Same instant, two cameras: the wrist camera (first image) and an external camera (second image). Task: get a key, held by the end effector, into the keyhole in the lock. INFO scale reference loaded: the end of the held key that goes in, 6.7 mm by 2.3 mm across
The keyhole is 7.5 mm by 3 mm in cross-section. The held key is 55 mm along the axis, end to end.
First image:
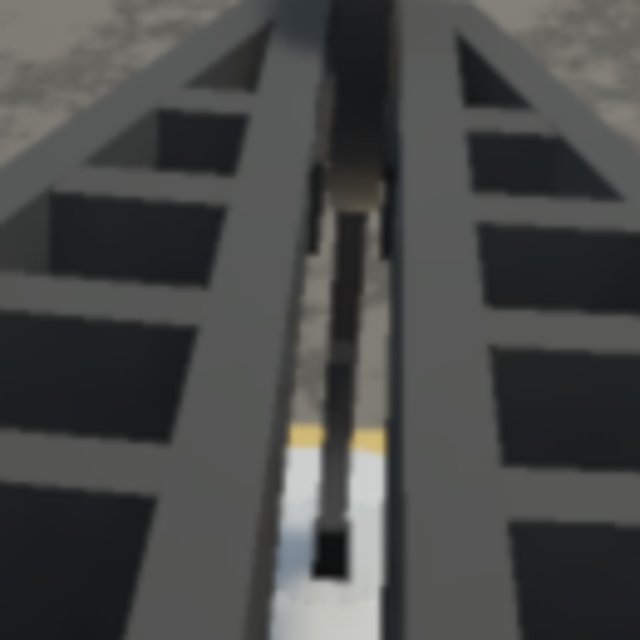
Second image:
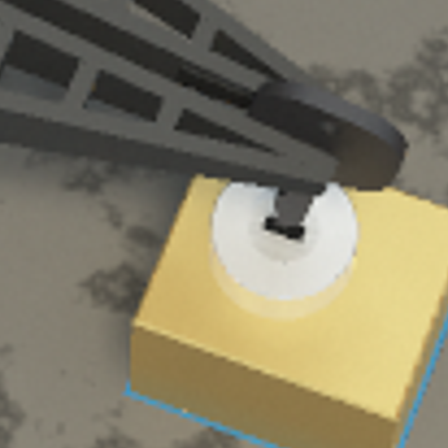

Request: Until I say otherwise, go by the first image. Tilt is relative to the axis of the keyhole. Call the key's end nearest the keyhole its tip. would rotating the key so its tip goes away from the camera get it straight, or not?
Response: yes
